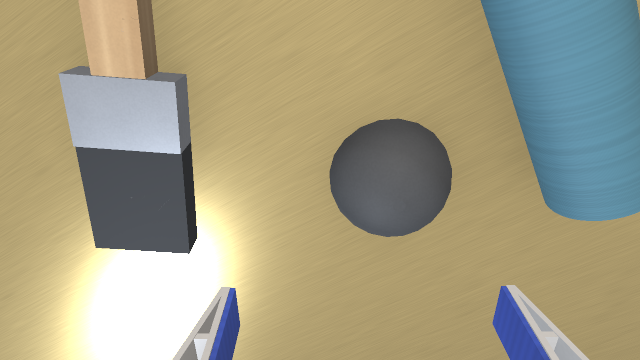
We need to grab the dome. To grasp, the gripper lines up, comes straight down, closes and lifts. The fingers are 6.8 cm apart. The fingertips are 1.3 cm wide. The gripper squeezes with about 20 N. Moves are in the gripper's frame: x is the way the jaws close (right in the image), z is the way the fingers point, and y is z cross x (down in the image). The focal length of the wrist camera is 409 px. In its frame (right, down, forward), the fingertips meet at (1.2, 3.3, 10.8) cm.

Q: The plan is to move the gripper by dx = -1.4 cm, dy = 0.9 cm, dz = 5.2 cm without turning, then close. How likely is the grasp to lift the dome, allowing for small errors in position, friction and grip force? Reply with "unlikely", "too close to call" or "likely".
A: unlikely
